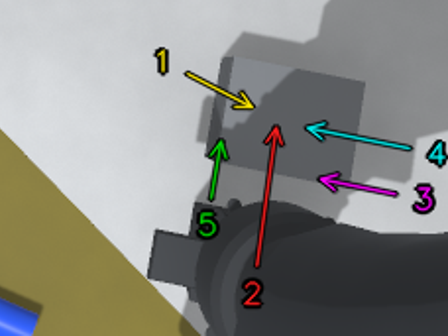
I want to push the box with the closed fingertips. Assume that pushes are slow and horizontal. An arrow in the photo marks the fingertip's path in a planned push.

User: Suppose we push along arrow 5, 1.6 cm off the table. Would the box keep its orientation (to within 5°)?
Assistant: No.
